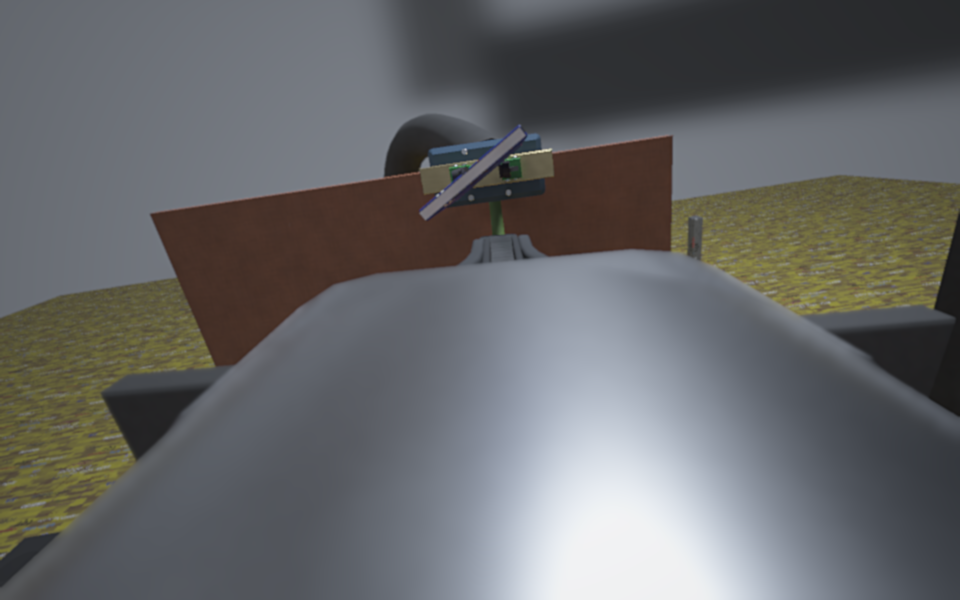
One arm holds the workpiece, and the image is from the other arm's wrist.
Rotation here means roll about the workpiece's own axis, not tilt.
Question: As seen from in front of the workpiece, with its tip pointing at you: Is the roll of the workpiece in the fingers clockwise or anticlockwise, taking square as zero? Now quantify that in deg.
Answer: Anticlockwise, 31°
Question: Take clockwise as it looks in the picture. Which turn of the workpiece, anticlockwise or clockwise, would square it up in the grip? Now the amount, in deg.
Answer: Clockwise, 31°
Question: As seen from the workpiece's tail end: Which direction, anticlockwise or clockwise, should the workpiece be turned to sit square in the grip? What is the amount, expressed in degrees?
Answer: Anticlockwise, 31°
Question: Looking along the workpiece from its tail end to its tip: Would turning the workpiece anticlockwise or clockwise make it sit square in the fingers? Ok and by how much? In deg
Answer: Anticlockwise, 31°
